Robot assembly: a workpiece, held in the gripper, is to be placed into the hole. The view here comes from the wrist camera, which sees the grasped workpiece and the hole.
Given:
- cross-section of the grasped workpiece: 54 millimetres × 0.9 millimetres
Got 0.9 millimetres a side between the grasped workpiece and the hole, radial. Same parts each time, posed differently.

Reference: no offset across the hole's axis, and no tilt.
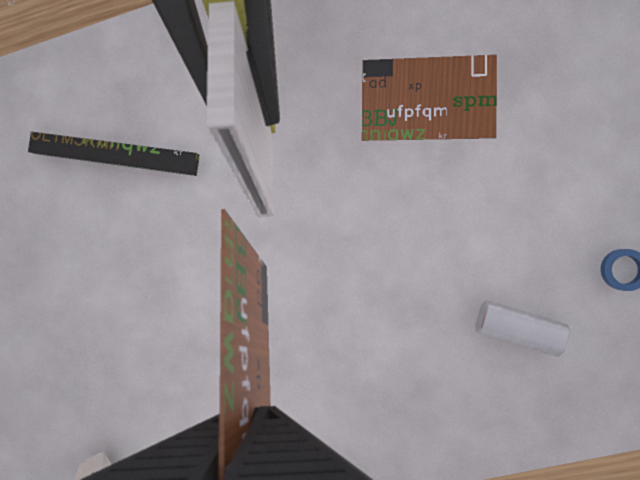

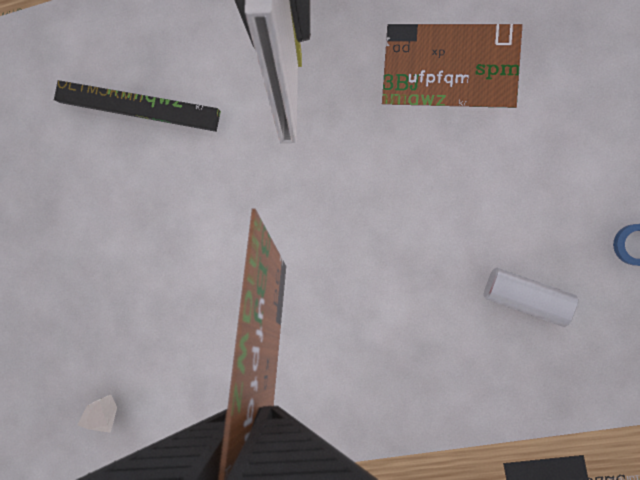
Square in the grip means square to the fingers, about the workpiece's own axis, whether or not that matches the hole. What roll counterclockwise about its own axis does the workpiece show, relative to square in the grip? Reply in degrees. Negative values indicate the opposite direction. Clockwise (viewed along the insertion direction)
0.0
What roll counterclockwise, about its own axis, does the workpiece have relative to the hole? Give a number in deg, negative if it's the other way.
0.0
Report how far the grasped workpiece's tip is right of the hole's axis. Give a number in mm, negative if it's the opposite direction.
0.5
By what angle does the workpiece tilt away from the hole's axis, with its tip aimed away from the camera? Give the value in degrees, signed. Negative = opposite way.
-0.8
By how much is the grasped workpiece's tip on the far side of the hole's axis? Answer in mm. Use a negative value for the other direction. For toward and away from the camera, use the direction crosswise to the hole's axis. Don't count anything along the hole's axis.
3.9

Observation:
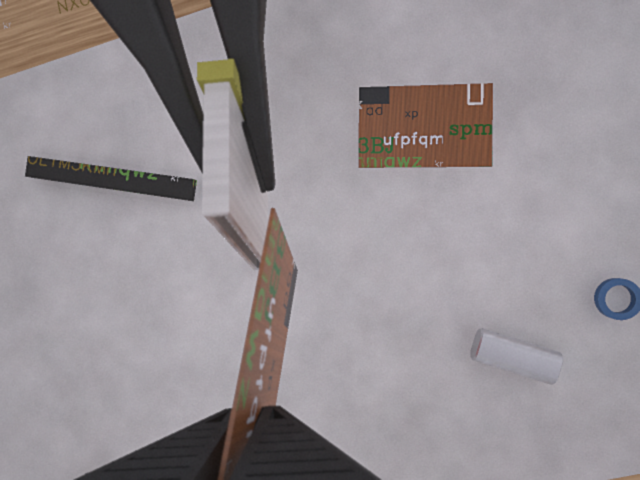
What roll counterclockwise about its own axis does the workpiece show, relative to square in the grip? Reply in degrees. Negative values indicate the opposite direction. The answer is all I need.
-0.2
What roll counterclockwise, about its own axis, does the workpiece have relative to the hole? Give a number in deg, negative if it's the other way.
0.2
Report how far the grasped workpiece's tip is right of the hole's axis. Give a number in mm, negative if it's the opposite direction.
12.5
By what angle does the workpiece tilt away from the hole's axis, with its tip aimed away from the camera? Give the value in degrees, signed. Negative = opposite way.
0.4
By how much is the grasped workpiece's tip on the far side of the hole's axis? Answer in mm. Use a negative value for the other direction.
-7.9

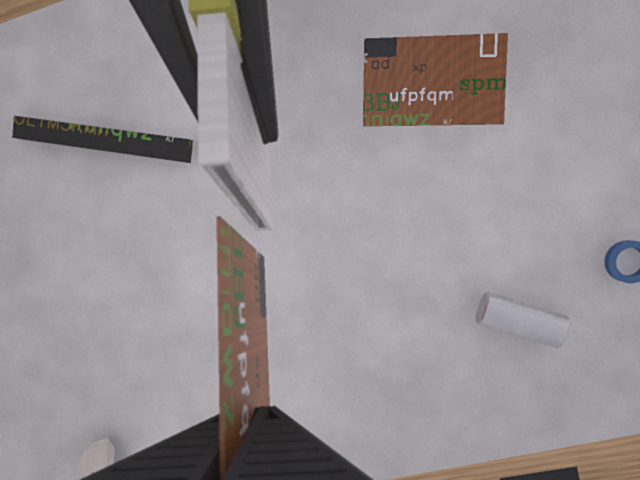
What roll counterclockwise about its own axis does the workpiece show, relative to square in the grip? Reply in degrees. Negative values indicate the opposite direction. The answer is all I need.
-0.4
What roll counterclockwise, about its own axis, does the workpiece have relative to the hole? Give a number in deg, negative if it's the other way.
-0.4
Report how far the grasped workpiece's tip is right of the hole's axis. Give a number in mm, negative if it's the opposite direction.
-0.1
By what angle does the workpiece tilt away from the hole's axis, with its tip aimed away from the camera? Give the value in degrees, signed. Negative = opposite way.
-0.9
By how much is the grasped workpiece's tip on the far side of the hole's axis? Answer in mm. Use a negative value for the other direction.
-0.4

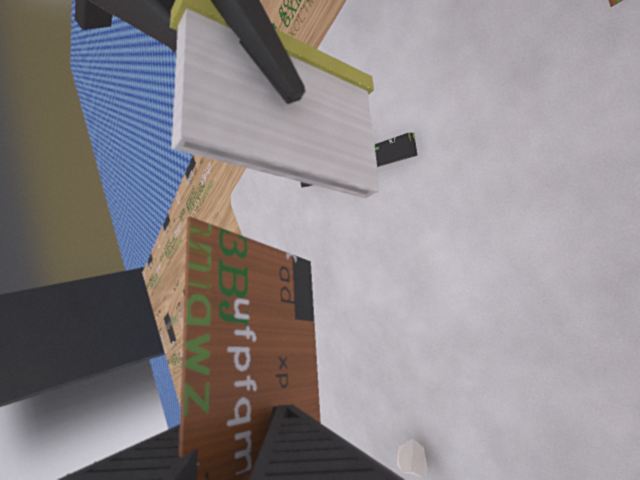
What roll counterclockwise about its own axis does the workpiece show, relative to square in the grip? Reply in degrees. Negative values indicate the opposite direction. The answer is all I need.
26.3
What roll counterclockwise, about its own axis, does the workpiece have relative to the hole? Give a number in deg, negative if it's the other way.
-24.5
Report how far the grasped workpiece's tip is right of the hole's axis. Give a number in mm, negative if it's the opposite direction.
-8.4
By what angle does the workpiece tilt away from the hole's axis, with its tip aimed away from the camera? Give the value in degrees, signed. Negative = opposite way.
-0.6
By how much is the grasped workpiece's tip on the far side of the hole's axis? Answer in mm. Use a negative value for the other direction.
13.2

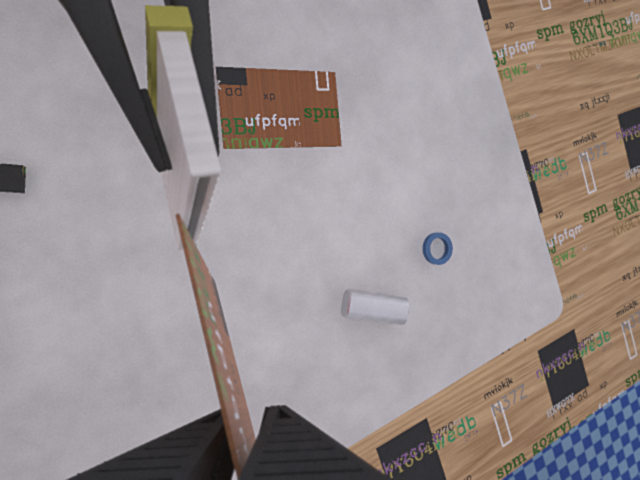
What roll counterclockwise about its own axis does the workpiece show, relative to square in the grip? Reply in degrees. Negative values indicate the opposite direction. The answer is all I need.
-8.0
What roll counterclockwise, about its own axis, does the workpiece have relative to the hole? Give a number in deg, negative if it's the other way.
13.8
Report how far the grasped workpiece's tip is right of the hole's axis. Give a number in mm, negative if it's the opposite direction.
-0.9
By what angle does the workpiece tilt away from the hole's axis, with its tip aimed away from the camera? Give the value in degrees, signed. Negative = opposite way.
9.5
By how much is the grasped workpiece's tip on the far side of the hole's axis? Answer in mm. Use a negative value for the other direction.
6.6
